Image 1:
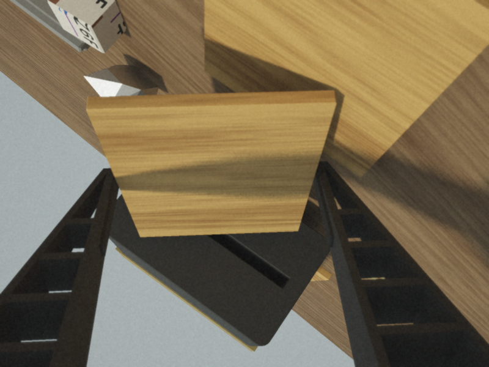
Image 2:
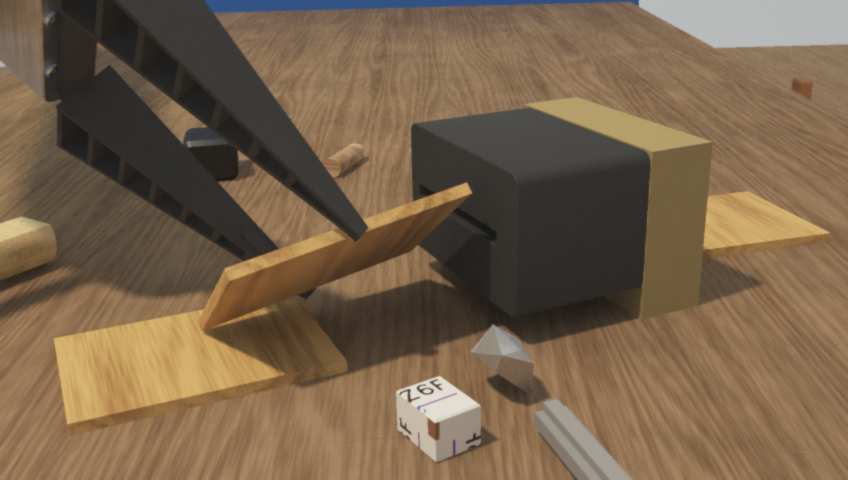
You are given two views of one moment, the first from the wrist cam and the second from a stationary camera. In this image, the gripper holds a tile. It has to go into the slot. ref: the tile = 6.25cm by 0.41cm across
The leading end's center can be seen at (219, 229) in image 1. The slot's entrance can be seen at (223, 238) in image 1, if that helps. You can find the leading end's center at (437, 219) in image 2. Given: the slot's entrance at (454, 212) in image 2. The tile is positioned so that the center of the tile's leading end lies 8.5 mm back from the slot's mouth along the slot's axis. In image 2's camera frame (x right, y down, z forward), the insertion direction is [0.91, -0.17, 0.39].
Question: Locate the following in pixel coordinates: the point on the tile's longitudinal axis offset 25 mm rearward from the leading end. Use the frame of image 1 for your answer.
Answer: (218, 203)
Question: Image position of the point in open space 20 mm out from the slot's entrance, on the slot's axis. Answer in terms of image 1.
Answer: (224, 228)
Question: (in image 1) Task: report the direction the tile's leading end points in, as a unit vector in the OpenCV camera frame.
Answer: [-0.02, 0.44, 0.90]
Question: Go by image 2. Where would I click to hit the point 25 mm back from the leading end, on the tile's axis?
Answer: (378, 241)
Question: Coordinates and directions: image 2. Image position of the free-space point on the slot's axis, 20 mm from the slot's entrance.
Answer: (405, 221)
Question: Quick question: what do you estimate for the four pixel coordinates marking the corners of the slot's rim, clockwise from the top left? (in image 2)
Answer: (419, 183), (496, 232), (496, 245), (419, 195)
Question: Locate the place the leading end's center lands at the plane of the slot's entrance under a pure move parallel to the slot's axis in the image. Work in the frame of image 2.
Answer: (457, 215)
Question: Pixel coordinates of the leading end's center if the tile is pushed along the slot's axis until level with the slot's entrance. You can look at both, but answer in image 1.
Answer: (219, 233)
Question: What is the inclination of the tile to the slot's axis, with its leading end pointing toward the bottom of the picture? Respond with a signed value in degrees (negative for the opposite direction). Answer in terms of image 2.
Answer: -8.9
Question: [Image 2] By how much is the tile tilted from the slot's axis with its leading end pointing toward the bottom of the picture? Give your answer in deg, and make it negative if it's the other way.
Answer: -8.9
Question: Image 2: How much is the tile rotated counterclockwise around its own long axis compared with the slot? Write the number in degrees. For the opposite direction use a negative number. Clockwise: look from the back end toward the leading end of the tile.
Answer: 37.6
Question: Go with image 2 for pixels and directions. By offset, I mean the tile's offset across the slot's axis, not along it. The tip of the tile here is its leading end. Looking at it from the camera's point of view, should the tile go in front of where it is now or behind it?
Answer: behind
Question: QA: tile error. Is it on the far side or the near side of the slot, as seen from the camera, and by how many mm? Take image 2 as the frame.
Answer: Near side, 2.1 mm
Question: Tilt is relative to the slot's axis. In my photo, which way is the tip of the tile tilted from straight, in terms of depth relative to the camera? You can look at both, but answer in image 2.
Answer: Away from the camera
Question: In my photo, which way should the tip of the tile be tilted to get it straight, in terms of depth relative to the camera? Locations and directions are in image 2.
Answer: Toward the camera
